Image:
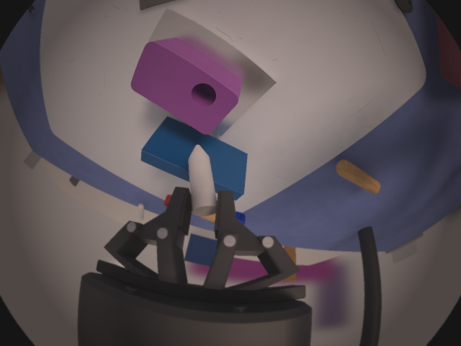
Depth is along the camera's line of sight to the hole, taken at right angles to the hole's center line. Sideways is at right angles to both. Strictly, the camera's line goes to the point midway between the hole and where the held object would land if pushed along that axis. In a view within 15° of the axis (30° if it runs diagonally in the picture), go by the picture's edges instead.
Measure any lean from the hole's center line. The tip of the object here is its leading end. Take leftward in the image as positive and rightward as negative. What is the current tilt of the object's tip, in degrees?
20°
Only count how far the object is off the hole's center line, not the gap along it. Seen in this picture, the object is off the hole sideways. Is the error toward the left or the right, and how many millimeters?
Toward the right, 13 mm
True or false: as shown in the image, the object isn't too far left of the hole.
True
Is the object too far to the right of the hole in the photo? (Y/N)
Y
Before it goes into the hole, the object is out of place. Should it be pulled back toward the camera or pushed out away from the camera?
Pulled back
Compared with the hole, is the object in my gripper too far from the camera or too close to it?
It's too far from the camera.
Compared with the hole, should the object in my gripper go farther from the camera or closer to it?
It should go closer to the camera.
